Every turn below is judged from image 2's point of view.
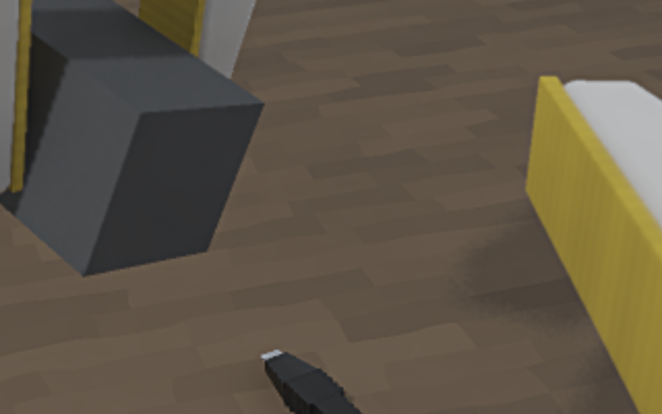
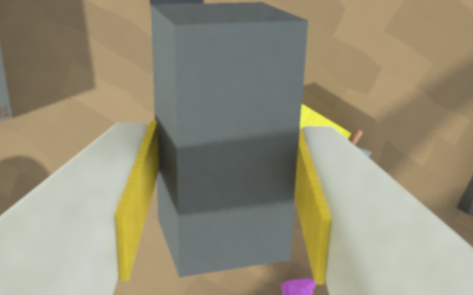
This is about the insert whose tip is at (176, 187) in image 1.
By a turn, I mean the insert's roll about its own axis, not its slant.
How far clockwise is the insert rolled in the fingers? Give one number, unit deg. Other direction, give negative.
-17
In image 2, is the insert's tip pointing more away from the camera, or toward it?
Away
